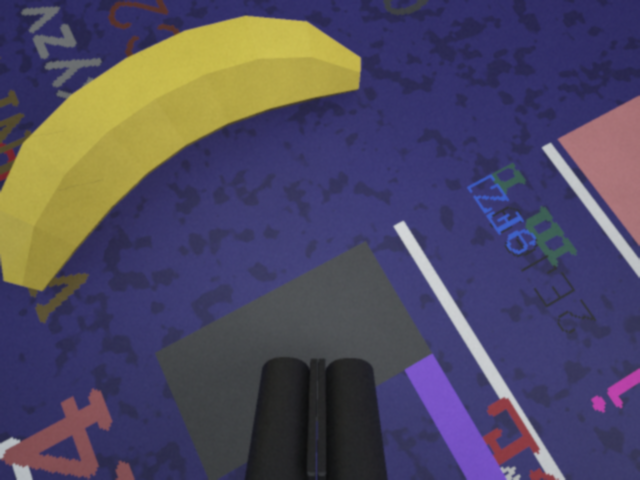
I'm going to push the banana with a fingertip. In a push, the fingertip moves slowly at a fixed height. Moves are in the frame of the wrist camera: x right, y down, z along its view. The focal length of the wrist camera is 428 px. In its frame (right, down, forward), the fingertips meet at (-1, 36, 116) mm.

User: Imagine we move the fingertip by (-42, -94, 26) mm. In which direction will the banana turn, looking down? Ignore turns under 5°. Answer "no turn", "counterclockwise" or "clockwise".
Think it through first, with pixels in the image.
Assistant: The push goes from (317, 372) to (192, 63).
In the image, it goes mostly up.
The center of mass is at (168, 120).
The push's line passes right of the center of mass.
Pushing up, right of the center of mass, turns it counterclockwise.
Answer: counterclockwise
